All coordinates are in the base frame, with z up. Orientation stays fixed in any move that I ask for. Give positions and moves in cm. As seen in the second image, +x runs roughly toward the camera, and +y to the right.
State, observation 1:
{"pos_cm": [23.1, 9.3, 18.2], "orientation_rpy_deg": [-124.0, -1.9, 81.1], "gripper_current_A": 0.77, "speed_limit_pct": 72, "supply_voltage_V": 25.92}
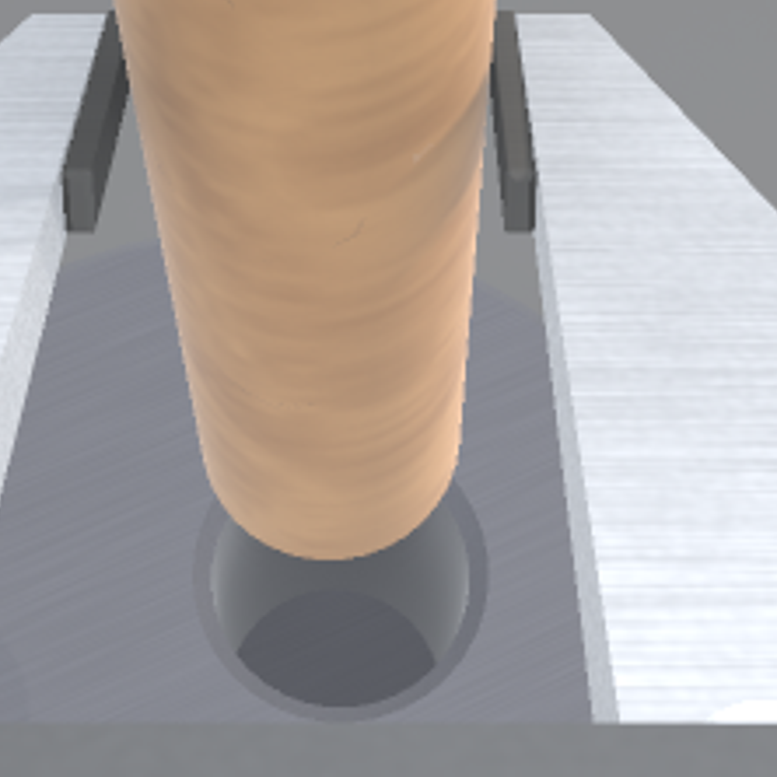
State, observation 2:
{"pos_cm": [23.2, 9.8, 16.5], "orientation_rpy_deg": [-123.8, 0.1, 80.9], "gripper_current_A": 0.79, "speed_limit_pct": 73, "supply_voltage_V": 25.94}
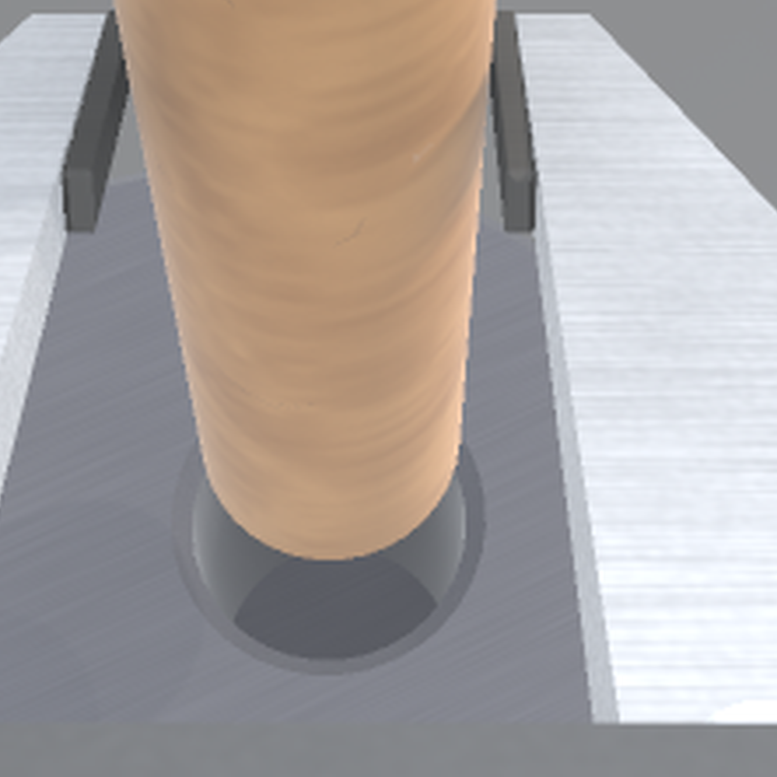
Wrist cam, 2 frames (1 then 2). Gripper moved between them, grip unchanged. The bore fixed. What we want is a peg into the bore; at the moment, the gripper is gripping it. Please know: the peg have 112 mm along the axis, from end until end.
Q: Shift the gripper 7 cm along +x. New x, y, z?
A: [30.2, 9.8, 16.5]
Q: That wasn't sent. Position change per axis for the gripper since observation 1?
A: [0.1, 0.5, -1.7]
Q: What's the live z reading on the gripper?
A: 16.5
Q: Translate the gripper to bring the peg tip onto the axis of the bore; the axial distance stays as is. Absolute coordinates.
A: [23.1, 9.7, 16.5]
